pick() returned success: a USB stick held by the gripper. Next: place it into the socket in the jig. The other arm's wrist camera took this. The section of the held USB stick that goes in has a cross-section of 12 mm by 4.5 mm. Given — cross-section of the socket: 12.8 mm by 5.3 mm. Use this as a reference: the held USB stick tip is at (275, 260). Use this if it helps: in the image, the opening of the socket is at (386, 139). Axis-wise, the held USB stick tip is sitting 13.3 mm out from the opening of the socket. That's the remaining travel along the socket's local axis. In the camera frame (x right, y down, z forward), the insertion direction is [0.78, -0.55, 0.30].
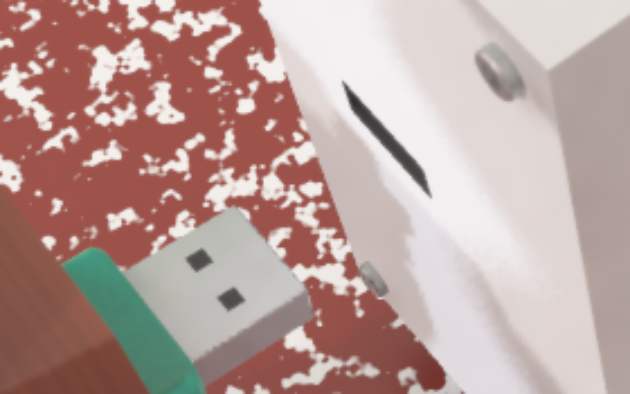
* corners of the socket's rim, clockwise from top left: (340, 77), (423, 169), (433, 201), (351, 110)
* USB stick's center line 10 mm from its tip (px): (177, 320)
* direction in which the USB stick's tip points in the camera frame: [0.78, -0.50, 0.37]
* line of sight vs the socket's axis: 78 degrees
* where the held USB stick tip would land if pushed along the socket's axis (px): (397, 176)
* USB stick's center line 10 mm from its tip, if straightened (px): (179, 325)
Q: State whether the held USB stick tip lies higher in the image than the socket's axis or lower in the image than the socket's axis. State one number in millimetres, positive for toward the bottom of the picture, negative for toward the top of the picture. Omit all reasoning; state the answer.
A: 3
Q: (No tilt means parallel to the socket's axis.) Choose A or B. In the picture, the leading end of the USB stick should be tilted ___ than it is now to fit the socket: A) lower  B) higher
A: B
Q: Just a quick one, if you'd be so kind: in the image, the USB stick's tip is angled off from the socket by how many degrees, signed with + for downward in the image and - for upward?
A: +3°
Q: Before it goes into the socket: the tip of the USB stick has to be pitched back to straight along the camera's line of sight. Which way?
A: Toward the lens
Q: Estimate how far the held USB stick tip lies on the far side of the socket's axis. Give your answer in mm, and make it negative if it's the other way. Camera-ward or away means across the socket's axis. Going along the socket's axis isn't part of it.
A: 5
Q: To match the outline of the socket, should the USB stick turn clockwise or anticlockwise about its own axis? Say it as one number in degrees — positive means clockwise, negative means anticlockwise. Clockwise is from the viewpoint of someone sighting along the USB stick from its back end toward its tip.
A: 2
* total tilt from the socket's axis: 5 degrees
